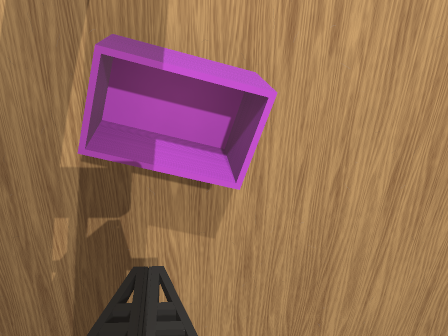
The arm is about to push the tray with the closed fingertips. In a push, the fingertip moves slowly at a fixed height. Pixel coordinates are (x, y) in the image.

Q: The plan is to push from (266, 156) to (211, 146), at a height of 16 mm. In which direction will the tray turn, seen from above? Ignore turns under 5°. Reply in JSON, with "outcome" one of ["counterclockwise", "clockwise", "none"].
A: {"outcome": "clockwise"}

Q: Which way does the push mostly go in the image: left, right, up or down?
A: left
